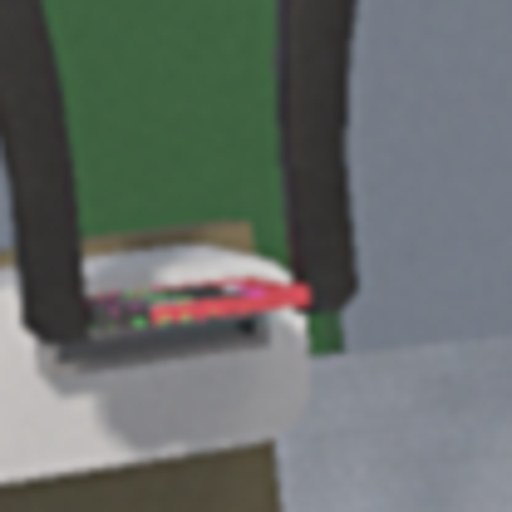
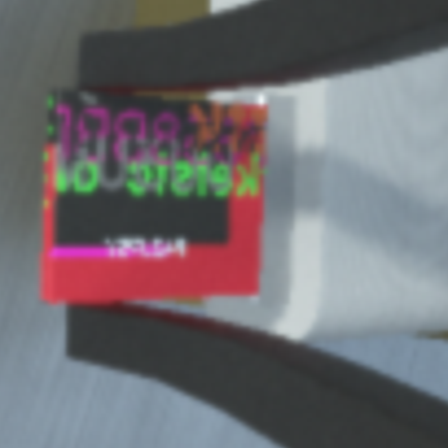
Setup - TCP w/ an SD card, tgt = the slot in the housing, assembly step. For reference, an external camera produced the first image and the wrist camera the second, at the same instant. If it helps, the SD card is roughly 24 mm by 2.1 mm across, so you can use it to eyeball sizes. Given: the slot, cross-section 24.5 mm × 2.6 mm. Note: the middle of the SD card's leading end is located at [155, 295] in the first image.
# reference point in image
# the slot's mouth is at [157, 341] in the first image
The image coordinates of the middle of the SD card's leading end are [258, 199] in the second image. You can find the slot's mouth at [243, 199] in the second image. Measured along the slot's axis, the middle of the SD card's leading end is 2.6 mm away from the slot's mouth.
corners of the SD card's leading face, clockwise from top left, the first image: [54, 298], [252, 275], [253, 292], [56, 316]
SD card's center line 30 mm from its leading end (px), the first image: [200, 308]
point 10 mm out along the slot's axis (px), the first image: [171, 347]
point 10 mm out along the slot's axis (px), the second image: [184, 197]
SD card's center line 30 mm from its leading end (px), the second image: [64, 196]
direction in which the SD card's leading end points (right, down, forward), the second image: [0.79, 0.04, 0.61]
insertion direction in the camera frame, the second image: [0.80, 0.04, 0.60]
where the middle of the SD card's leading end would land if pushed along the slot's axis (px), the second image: [273, 199]
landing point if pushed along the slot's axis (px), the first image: [151, 294]
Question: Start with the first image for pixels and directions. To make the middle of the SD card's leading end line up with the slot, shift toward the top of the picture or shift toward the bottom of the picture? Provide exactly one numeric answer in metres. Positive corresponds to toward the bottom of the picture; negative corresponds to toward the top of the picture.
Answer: 0.006
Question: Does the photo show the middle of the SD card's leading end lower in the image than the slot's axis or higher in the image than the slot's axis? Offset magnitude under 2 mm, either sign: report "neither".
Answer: higher
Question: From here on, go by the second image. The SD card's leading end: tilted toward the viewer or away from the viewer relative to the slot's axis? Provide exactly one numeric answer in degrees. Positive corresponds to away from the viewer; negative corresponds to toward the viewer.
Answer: 1
